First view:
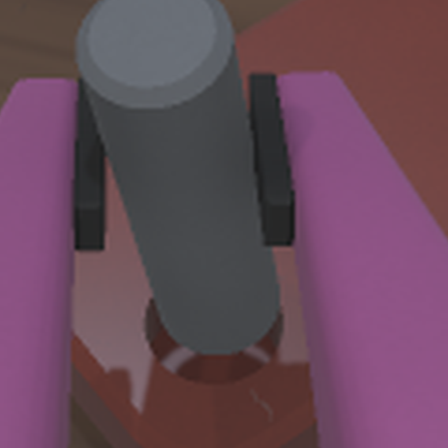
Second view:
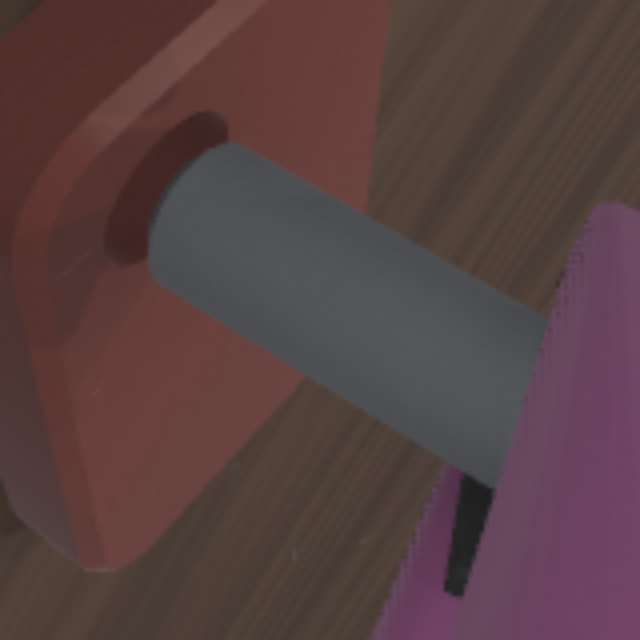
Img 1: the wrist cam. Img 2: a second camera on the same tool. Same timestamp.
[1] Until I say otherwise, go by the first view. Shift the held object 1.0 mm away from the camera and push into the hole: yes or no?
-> No. That move goes the wrong way. Swing the held object's tail end 7° right and 4° away from the camera, pivoting on its tip. Shift the held object 1.0 mm toward the camera. Then push it straight in.
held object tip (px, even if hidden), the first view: [220, 305]
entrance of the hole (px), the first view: [214, 322]
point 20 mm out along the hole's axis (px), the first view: [217, 220]
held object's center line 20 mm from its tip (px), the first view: [196, 212]
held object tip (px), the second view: [190, 208]
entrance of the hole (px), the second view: [166, 189]
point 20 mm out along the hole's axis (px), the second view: [373, 340]
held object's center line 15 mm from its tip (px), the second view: [346, 301]
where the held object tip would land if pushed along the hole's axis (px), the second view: [170, 194]
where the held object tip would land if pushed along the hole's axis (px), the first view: [220, 314]
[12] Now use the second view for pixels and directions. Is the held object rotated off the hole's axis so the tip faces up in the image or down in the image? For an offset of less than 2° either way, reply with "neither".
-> down
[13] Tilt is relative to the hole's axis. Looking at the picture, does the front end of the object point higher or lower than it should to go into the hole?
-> lower
